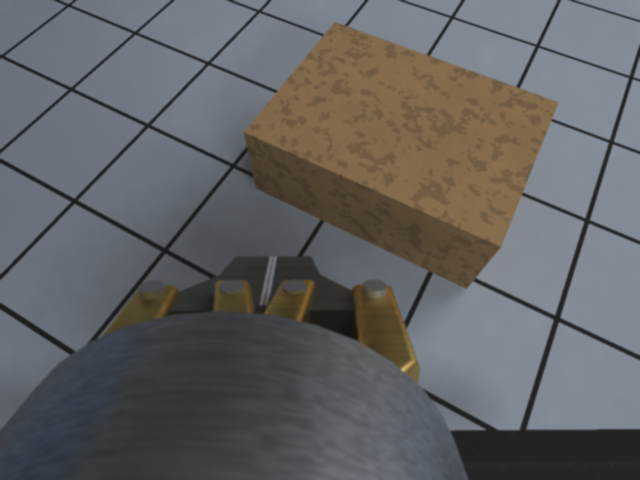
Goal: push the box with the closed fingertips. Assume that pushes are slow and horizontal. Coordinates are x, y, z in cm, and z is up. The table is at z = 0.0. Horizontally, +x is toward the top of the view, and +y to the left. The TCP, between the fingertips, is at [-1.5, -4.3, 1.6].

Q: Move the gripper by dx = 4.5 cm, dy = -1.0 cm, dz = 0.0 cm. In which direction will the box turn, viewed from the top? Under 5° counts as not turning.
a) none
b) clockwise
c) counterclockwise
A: b

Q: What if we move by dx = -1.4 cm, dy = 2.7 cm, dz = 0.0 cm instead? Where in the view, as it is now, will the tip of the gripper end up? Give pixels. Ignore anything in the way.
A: [152, 348]

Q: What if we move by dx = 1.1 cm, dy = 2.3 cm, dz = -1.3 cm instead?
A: [198, 271]
